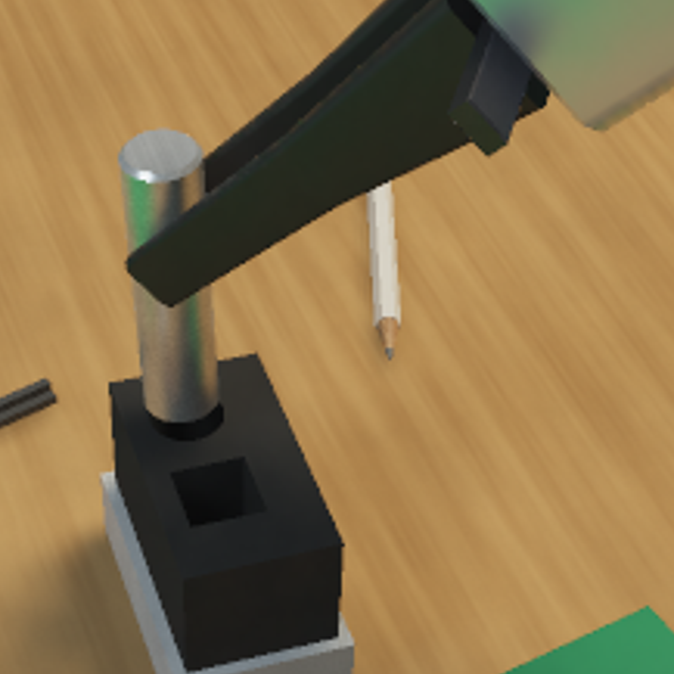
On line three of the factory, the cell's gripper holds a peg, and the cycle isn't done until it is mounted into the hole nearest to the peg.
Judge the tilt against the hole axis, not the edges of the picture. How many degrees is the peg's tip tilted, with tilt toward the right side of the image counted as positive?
2°

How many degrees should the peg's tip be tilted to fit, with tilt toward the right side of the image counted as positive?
-2°

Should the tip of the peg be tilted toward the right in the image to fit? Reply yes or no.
no

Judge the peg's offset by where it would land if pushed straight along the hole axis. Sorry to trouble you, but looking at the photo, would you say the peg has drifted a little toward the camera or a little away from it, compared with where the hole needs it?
toward

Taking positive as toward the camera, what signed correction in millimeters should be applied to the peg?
-4 mm
